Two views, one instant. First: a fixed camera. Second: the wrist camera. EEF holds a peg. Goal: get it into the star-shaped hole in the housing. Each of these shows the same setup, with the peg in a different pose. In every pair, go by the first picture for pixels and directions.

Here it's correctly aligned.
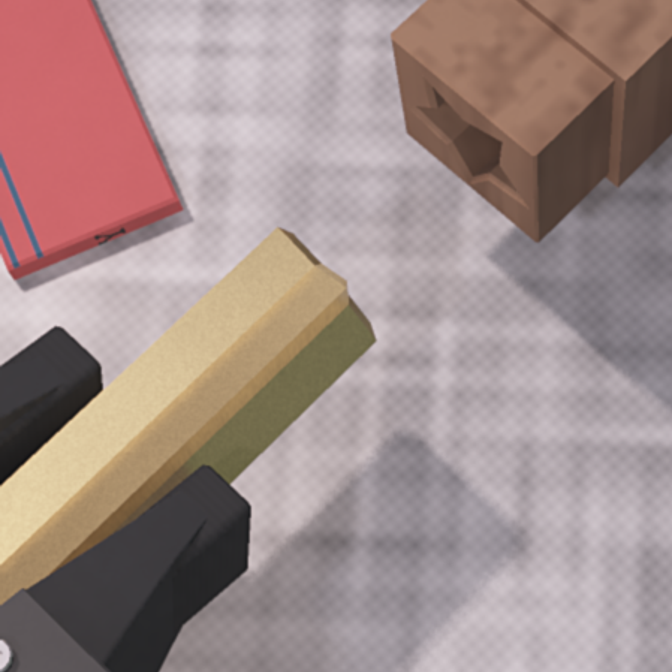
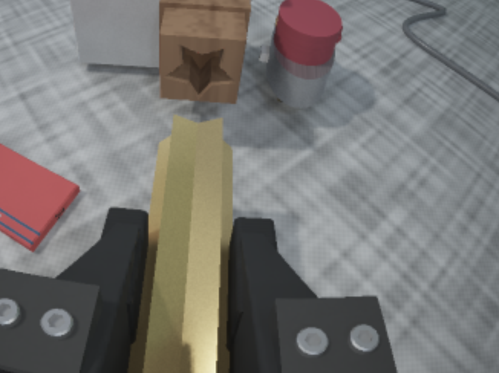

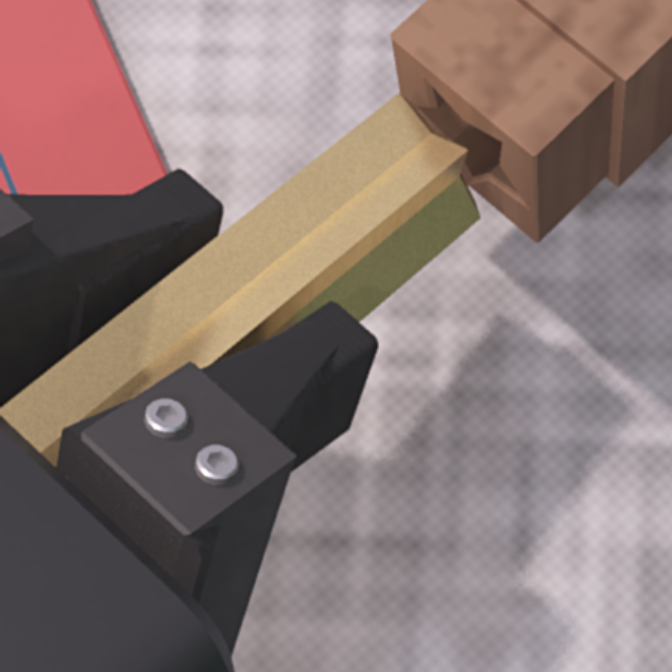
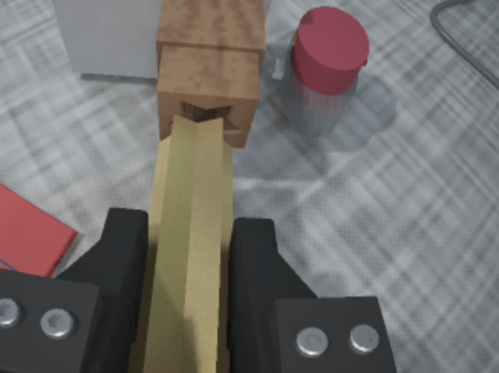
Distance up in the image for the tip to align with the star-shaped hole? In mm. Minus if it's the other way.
-2

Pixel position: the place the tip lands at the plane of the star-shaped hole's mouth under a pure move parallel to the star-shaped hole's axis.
[455, 134]

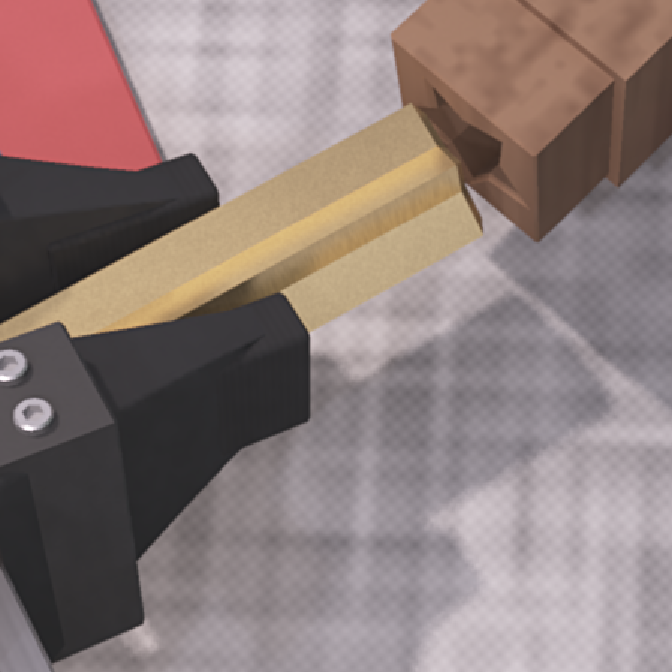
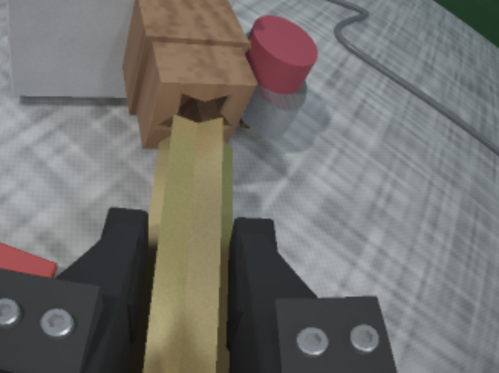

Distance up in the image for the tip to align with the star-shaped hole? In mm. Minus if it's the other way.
+1

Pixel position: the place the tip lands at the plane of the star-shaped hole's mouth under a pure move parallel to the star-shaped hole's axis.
[465, 153]
